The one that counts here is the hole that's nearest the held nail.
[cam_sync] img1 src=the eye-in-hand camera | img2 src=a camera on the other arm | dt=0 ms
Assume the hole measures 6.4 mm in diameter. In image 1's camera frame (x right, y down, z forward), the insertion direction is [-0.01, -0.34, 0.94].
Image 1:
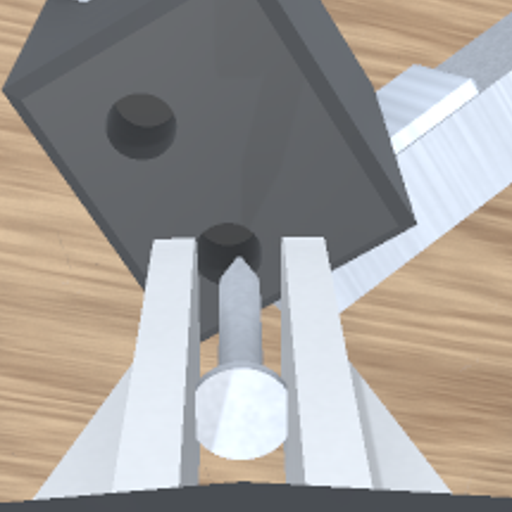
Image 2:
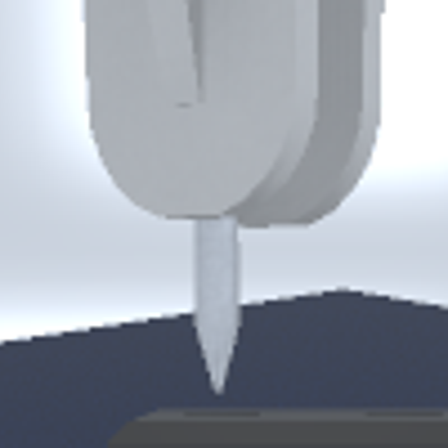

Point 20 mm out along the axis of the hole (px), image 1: (227, 363)
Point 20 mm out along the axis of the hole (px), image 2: (219, 157)
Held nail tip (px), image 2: (218, 391)
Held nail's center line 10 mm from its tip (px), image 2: (216, 263)
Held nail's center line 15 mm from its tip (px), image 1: (240, 339)
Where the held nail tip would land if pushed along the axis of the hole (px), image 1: (239, 251)
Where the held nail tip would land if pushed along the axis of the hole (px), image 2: (218, 413)
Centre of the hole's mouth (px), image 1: (227, 254)
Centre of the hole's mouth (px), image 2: (222, 412)
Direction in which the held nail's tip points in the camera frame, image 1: [-0.01, -0.34, 0.94]
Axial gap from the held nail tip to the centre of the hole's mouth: 1.7 mm
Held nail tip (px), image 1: (239, 259)
